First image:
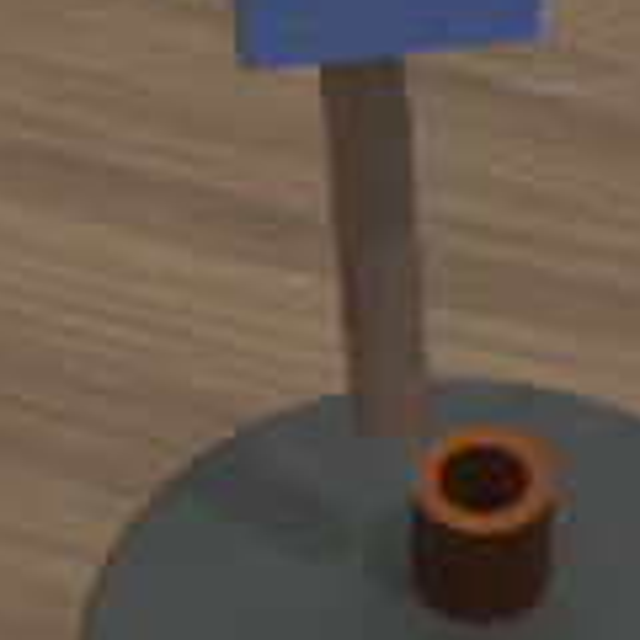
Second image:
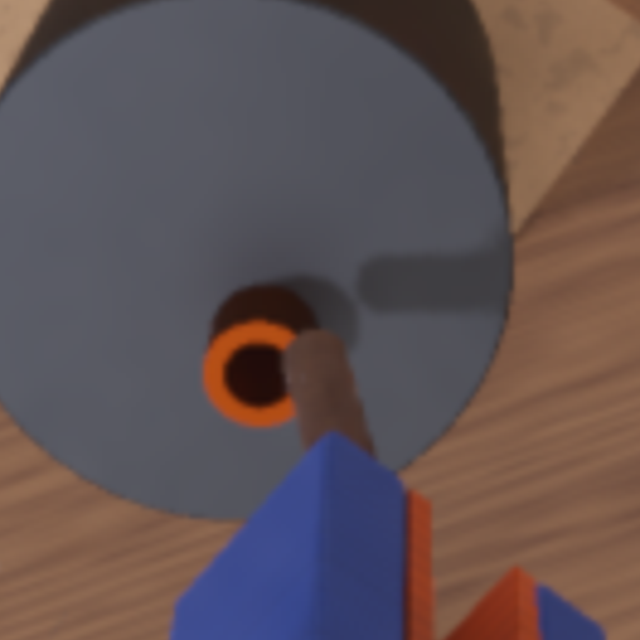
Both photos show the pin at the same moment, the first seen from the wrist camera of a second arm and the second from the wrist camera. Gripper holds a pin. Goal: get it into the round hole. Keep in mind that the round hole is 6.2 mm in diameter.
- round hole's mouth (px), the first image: (483, 478)
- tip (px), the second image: (315, 358)
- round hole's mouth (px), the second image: (259, 375)
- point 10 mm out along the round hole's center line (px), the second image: (252, 424)
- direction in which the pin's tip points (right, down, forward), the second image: [-0.21, -0.48, 0.85]

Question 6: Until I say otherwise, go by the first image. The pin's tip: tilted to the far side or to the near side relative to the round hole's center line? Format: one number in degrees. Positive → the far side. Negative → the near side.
-9

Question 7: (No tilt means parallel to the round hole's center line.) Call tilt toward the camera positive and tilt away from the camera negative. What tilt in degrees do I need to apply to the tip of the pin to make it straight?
-9°
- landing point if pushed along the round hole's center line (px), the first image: (392, 471)
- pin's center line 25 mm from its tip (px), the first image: (365, 106)
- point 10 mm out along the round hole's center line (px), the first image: (485, 373)
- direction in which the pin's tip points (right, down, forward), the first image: [0.02, 0.84, 0.54]
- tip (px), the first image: (392, 424)

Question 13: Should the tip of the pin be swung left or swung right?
It should be swung left.
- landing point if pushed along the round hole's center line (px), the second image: (317, 337)

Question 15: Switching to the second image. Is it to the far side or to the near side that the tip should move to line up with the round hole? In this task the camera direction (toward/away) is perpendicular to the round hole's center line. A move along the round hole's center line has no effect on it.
far side

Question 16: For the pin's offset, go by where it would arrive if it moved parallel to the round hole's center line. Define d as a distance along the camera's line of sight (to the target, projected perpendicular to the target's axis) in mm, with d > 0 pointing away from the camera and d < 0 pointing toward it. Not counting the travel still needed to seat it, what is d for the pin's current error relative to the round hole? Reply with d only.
-4
